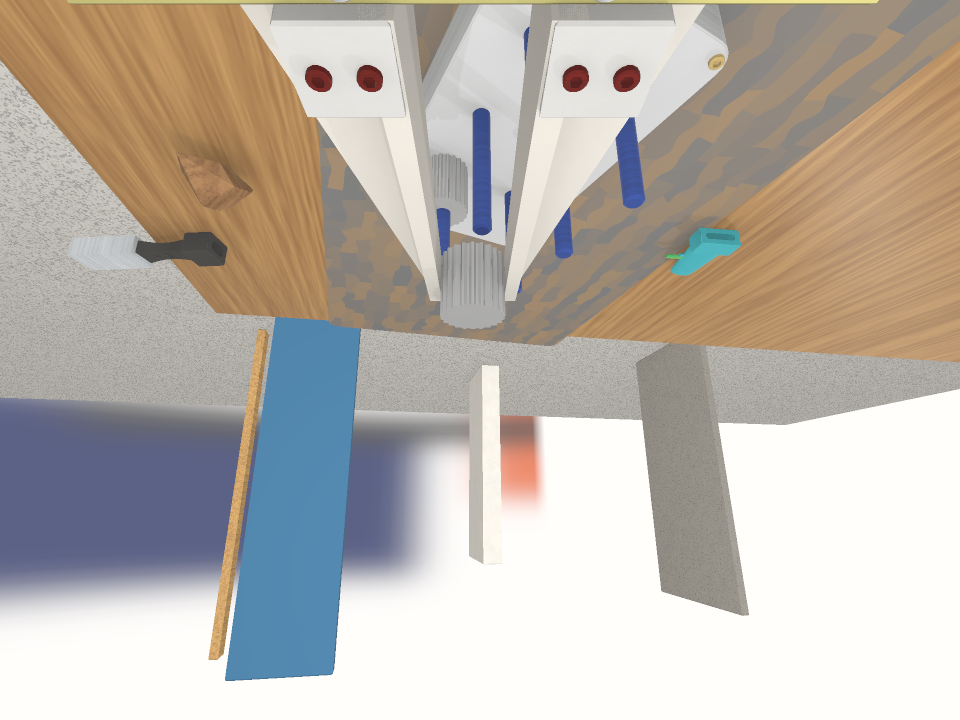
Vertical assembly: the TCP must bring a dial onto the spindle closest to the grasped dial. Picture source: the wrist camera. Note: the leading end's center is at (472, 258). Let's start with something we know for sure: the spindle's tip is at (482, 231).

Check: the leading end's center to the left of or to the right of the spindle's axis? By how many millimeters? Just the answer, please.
Left, 3 mm

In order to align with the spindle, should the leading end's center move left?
No

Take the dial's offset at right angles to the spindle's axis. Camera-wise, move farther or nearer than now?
Nearer

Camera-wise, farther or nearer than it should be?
Farther

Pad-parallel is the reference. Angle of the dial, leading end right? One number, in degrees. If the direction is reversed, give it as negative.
0.0
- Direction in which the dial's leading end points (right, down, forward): [0.00, -0.95, 0.31]
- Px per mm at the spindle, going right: 2.8
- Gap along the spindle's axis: 10 mm
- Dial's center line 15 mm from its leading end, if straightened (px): (472, 296)
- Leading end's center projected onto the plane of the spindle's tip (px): (472, 234)
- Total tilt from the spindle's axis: 0.0°
